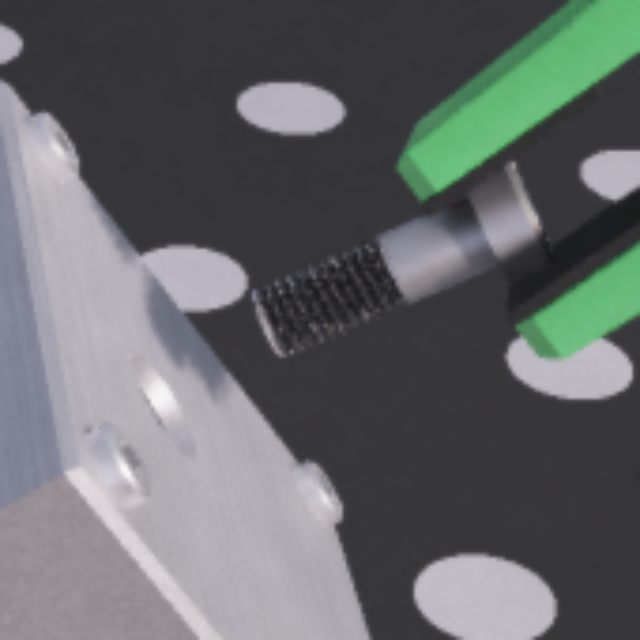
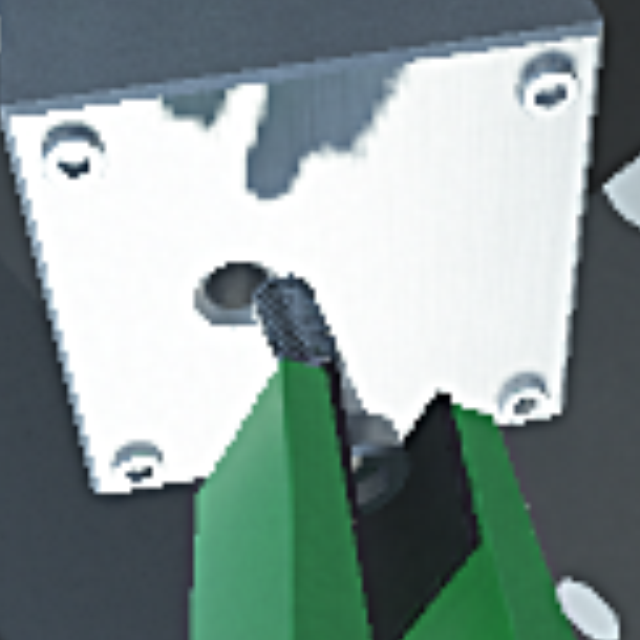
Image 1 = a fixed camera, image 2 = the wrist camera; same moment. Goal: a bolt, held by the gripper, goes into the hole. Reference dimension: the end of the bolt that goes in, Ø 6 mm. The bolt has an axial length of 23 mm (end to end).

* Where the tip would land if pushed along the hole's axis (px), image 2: [267, 233]
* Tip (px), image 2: [281, 295]
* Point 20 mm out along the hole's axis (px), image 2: [270, 448]
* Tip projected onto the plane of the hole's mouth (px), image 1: [172, 379]
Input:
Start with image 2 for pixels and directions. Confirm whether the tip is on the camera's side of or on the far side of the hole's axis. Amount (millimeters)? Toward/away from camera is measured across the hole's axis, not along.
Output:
Camera's side, 7.3 mm
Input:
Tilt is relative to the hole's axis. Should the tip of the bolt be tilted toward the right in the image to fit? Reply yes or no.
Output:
yes
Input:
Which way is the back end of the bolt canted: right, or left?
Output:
It's canted right.
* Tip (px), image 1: [266, 324]
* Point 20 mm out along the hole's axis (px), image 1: [389, 275]
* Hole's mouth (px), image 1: [163, 405]
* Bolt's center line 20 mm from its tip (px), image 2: [349, 461]
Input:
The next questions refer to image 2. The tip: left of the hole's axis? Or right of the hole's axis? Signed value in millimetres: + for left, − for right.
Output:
-4.0
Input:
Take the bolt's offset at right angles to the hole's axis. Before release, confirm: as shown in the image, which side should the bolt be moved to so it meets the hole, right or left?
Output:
Left
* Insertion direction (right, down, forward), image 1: [-0.83, 0.52, 0.22]
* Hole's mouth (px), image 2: [239, 295]
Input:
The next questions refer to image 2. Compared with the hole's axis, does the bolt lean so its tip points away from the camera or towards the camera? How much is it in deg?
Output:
Towards, 2 degrees
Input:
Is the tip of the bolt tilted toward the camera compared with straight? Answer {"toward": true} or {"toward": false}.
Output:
{"toward": true}
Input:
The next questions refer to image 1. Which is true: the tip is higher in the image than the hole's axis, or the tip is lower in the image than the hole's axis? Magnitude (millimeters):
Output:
Higher, 1.4 mm
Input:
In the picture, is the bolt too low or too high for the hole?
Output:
It's too high in the picture.
